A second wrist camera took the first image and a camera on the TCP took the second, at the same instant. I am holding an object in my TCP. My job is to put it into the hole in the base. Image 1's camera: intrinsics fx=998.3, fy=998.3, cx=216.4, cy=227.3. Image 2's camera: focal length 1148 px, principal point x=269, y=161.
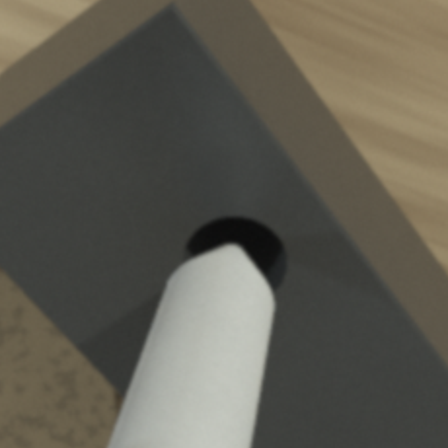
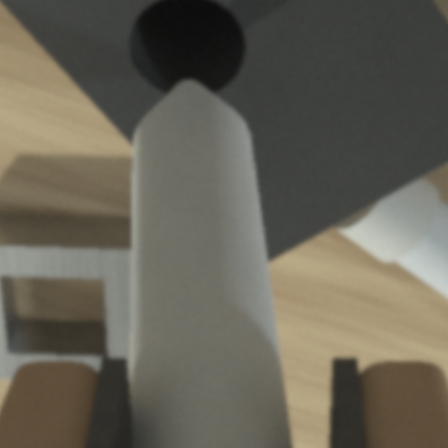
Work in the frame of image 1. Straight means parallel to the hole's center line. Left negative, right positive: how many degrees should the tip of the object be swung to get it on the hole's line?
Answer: -5°

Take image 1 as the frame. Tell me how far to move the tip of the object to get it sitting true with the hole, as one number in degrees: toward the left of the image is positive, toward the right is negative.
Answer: 5°

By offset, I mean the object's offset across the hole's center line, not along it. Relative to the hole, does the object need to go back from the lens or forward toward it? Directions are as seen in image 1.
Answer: Back from the lens, 2.9 mm.
